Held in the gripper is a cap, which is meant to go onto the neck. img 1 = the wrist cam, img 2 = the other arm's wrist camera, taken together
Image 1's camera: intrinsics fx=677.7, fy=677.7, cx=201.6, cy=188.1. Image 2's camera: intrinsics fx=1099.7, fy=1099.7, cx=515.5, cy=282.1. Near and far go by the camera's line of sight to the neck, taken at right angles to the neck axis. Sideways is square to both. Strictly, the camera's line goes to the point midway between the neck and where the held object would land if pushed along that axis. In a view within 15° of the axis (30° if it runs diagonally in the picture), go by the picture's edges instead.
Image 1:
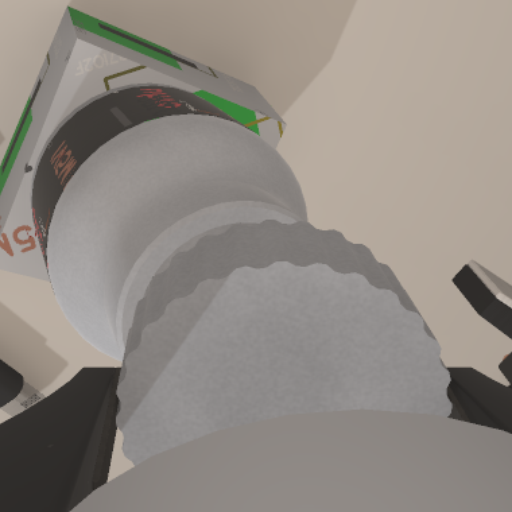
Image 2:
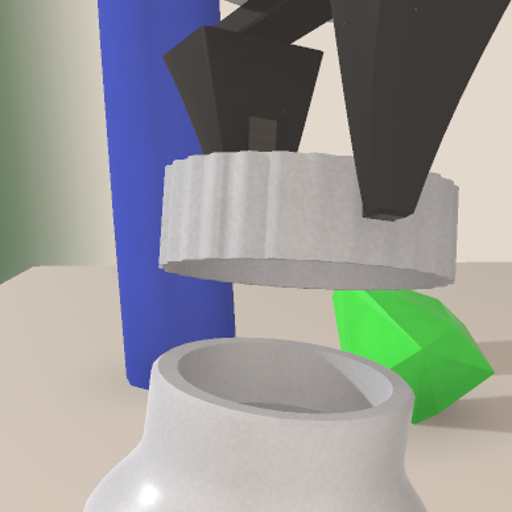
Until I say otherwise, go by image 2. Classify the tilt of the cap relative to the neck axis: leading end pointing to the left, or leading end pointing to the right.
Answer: Right
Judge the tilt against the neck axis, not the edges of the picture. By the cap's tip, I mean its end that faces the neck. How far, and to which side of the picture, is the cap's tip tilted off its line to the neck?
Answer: 5° to the right
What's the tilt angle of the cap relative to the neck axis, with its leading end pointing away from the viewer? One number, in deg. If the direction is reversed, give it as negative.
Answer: -19
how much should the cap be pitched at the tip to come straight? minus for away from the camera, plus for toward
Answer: -19°
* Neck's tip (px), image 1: [230, 310]
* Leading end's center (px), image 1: [272, 355]
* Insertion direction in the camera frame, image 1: [-0.33, -0.33, 0.88]
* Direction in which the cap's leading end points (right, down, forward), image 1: [0.00, -0.31, 0.95]
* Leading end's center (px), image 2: [310, 276]
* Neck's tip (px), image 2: [287, 375]
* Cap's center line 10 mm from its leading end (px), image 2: [313, 220]
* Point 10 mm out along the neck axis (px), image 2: [295, 321]
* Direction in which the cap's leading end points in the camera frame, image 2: [-0.03, 0.99, -0.10]
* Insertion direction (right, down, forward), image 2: [-0.18, 0.96, 0.20]
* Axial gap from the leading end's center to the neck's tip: 1.86 cm
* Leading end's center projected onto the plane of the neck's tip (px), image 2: [295, 376]
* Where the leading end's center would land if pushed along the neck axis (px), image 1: [233, 304]
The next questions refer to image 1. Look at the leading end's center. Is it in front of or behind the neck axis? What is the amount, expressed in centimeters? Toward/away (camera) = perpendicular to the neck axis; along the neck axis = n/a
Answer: In front, 0.09 cm
